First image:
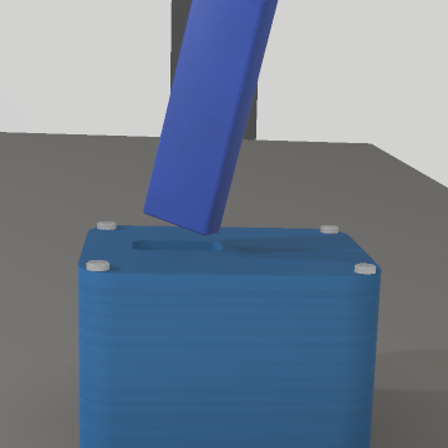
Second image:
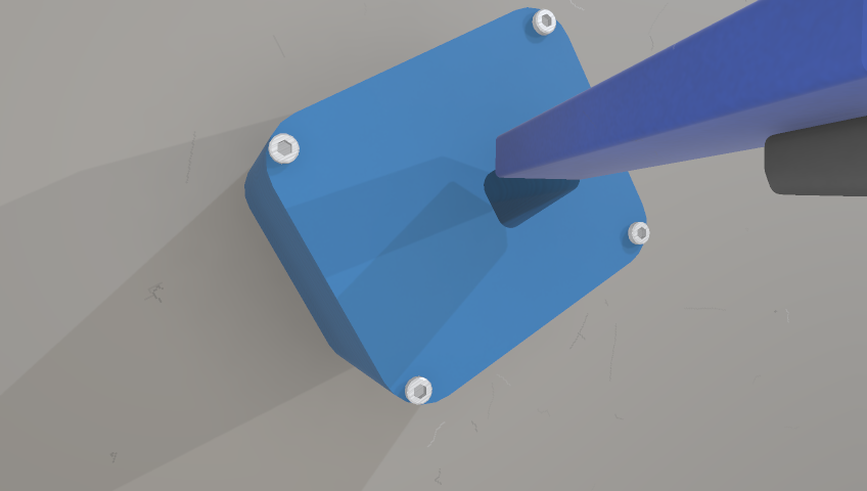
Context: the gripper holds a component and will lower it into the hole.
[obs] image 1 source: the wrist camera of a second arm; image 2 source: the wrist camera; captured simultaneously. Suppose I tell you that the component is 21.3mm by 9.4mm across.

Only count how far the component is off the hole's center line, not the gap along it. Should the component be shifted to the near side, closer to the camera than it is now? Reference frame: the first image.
No

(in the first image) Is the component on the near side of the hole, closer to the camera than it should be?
Yes

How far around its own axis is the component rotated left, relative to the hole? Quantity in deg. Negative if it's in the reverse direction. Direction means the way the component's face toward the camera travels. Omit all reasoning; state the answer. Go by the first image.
29

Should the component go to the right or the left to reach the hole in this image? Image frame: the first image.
The left

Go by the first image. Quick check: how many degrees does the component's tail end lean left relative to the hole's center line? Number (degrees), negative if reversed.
-12

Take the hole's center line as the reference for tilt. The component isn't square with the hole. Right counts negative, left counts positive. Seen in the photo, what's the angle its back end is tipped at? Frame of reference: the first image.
-12°

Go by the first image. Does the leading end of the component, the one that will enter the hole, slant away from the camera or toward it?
away

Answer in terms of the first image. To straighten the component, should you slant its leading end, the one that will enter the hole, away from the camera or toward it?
toward

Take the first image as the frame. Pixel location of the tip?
[180, 222]

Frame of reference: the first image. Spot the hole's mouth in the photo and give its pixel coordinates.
[177, 245]

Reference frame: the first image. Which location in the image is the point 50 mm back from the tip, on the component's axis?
[223, 49]

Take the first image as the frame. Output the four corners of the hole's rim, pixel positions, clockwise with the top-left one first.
[132, 240], [220, 241], [223, 251], [132, 249]

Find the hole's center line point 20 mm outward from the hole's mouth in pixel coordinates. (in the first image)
[178, 177]

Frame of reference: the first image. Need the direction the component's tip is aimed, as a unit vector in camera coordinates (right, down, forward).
[-0.26, 0.93, 0.27]

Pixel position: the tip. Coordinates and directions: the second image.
[540, 157]

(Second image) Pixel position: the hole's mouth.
[533, 181]

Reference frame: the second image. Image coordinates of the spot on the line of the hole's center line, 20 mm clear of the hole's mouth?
[587, 169]

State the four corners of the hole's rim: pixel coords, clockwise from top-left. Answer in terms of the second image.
[478, 179], [560, 131], [584, 183], [505, 233]

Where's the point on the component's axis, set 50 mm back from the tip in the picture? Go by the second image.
[674, 115]

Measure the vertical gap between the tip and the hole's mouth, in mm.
8 mm

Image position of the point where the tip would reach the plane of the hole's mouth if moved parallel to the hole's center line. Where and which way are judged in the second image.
[522, 162]

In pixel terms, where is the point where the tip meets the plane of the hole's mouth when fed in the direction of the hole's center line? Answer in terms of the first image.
[180, 249]

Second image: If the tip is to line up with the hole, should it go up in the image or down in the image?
down
